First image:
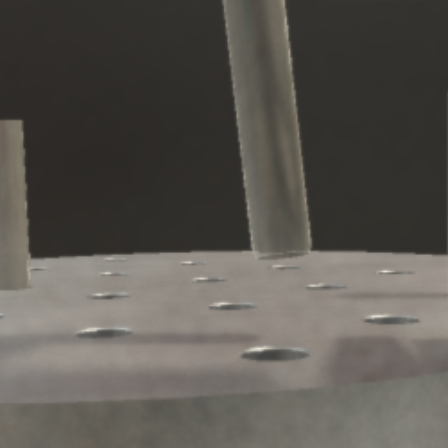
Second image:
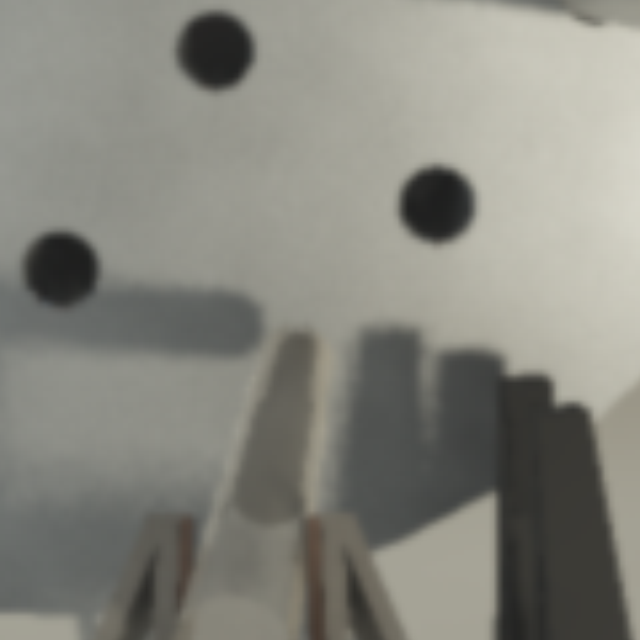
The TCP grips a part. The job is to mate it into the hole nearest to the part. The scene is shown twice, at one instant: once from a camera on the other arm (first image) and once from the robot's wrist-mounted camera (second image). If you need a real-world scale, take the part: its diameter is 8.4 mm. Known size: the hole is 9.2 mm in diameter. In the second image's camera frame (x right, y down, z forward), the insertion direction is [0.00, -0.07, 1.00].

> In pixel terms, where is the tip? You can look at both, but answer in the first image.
(282, 255)

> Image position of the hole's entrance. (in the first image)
(274, 353)

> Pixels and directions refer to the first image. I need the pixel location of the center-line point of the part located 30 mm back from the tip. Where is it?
(258, 42)

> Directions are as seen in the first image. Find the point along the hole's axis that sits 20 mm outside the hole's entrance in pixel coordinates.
(271, 200)

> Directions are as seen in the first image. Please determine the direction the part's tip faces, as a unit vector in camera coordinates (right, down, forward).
[0.12, 0.99, 0.11]

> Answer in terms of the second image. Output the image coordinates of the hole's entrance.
(281, 420)

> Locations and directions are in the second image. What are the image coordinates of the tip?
(296, 357)

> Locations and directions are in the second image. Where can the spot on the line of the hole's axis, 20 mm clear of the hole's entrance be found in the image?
(285, 478)

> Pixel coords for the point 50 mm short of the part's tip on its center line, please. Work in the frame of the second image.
(258, 537)

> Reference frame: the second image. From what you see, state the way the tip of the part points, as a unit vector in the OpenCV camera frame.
[0.09, -0.09, 0.99]

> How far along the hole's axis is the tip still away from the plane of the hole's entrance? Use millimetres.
11.9 mm

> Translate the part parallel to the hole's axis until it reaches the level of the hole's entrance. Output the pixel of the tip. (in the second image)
(293, 331)

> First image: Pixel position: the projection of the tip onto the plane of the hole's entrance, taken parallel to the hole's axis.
(284, 338)

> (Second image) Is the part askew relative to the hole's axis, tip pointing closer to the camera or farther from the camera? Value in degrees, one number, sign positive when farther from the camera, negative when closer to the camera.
-1

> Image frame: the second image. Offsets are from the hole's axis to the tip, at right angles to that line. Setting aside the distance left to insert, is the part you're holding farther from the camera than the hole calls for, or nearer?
Nearer

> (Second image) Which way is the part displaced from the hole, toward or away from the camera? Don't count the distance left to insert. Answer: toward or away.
toward

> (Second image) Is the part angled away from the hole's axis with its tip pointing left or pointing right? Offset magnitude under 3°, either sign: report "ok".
Right
